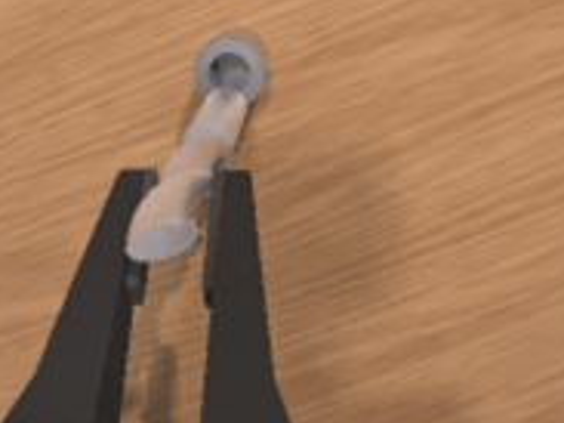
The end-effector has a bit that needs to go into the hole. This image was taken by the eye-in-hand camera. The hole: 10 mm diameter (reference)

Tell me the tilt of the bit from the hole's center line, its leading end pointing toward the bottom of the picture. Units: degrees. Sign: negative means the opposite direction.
0

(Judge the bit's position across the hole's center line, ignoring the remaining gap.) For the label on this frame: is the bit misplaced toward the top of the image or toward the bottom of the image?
Bottom

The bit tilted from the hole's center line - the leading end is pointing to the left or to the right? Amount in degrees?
0°

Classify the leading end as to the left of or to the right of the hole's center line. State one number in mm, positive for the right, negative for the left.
-0.7

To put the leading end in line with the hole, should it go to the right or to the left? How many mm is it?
Right, 0.7 mm

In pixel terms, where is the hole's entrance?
(229, 73)

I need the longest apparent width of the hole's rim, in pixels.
42 px

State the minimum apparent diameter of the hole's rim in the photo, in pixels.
42 px

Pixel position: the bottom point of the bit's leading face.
(226, 123)

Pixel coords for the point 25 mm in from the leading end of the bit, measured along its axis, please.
(215, 129)

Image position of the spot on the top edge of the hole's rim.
(229, 52)

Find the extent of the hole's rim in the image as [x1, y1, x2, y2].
[208, 52, 250, 94]

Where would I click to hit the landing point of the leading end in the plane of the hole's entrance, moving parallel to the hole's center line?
(226, 105)

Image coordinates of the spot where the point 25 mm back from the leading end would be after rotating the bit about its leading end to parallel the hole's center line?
(215, 129)

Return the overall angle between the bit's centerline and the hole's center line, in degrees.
0°
